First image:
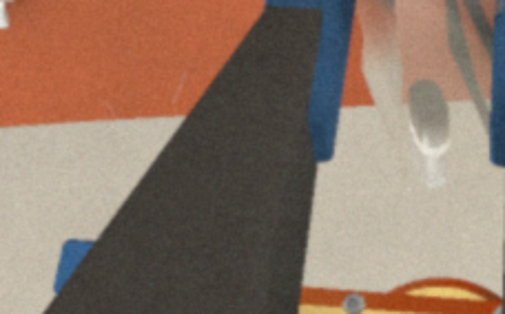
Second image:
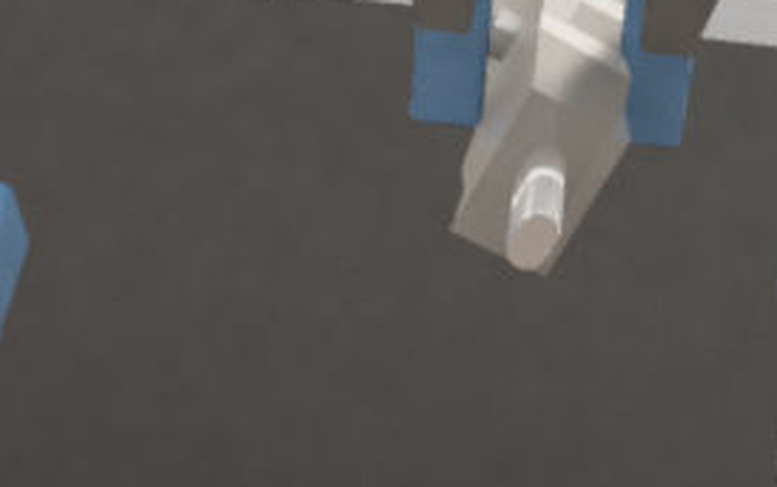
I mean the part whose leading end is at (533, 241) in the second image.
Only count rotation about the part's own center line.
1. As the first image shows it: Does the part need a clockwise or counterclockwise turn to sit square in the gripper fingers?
Clockwise
